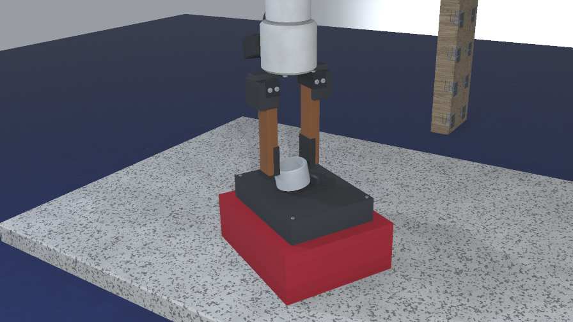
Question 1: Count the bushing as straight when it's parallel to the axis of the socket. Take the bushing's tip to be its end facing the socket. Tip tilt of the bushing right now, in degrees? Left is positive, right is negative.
-9°
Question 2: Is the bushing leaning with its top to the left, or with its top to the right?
Top to the left
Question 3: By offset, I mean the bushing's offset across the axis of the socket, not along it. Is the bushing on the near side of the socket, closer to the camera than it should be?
Yes
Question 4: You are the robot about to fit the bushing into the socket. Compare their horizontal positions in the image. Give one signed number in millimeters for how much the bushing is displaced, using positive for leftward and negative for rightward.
+9.4 mm
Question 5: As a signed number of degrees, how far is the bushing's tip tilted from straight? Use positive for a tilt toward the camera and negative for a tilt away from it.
-3°
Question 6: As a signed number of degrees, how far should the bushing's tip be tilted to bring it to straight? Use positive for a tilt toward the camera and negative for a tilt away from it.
+3°
